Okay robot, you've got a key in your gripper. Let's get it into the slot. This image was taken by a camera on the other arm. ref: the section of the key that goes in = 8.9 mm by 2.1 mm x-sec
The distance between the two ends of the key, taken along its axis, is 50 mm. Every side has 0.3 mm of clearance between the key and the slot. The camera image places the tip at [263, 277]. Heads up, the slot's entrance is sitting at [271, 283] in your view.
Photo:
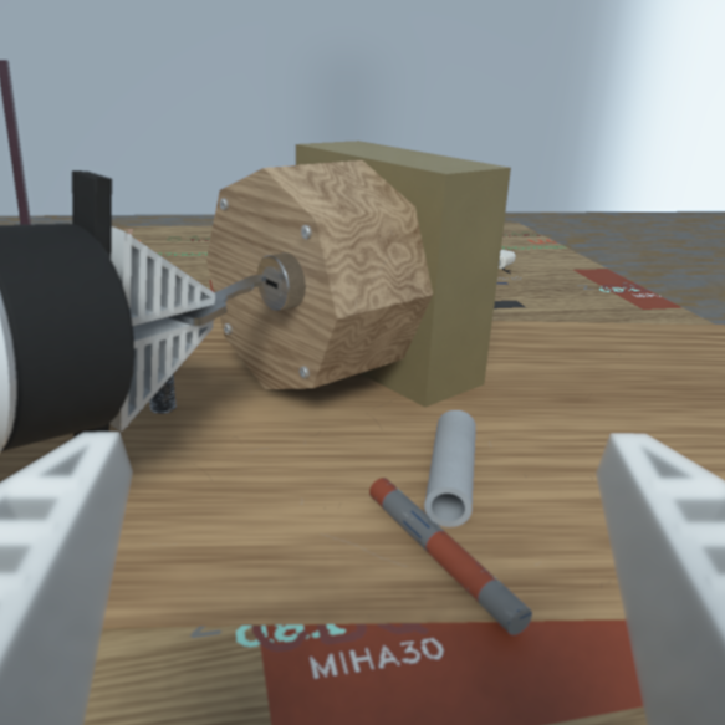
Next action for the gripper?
Tilt the key's rear end 11° up in the image and 15° farther from the camera, pivoting on its tip. Shift the key 3.3 mm down in the image and 0.5 mm closer to the camera. Then push it straight in.
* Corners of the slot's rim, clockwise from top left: [265, 277], [278, 283], [278, 289], [265, 283]
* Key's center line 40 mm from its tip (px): [198, 310]
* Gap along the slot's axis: 3.1 mm
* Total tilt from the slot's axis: 18°
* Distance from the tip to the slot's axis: 3.4 mm
